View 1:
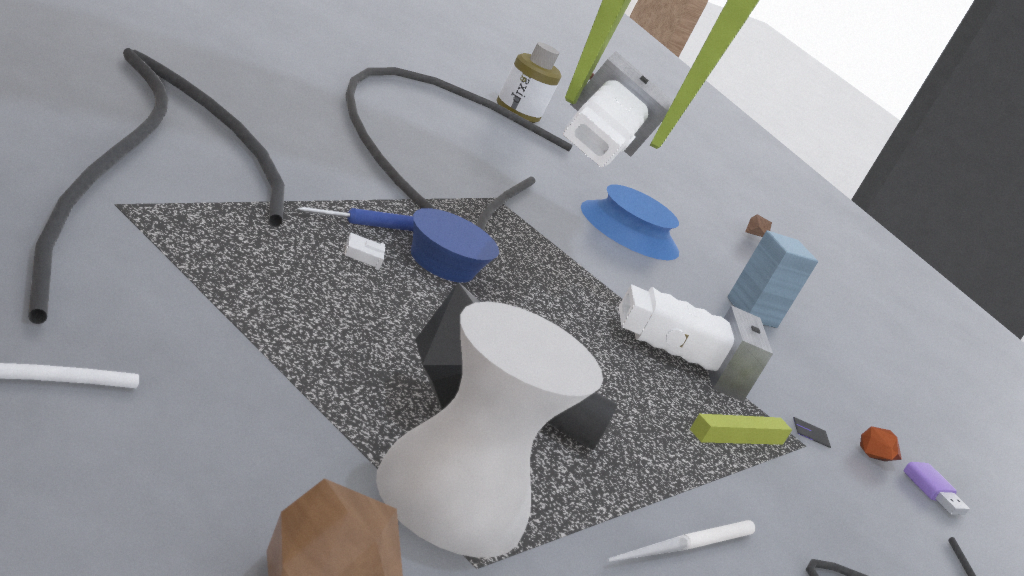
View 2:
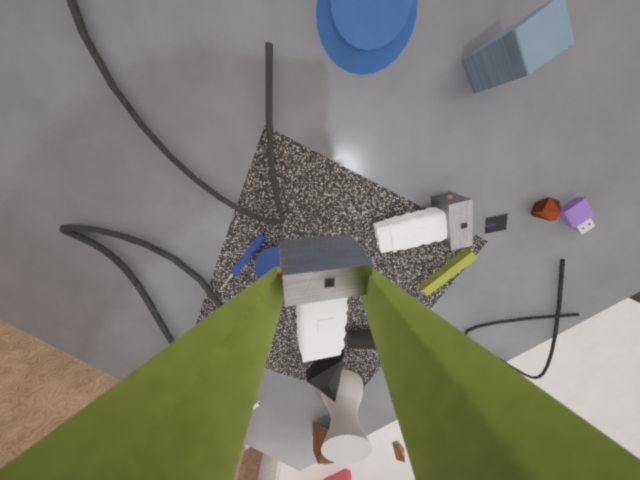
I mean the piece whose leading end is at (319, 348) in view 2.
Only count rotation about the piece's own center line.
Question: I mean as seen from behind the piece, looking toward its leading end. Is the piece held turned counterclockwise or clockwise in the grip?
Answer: counterclockwise
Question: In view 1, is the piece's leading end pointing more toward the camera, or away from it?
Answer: toward
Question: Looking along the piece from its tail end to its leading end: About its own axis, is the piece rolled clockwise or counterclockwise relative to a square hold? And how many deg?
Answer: 13° counterclockwise
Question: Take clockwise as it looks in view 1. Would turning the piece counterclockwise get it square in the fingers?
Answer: yes
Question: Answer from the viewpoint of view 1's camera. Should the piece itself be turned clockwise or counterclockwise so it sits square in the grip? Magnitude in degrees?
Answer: 13° counterclockwise
